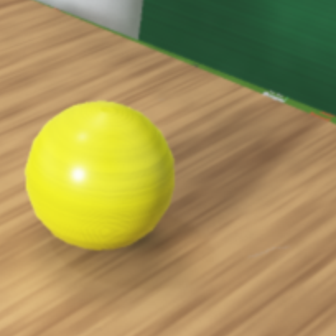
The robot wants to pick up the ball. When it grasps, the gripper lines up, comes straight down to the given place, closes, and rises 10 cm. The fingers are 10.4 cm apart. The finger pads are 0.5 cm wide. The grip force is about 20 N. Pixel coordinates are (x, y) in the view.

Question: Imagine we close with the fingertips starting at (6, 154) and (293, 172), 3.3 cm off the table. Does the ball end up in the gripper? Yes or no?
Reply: Yes
